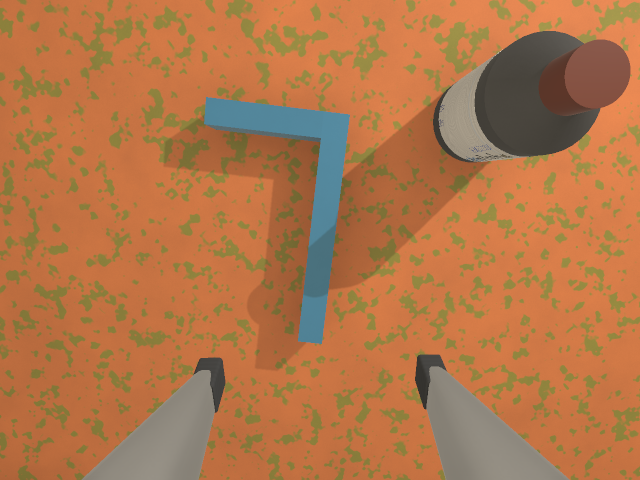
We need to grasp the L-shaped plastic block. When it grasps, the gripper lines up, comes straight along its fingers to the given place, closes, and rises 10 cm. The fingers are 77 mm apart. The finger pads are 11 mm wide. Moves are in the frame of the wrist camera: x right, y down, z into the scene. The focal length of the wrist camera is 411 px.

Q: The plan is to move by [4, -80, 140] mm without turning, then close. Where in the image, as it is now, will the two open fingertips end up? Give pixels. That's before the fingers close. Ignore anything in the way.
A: [274, 202] and [377, 201]

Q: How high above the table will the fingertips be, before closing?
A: 14 mm

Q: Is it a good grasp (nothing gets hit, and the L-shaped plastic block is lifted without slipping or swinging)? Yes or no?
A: Yes
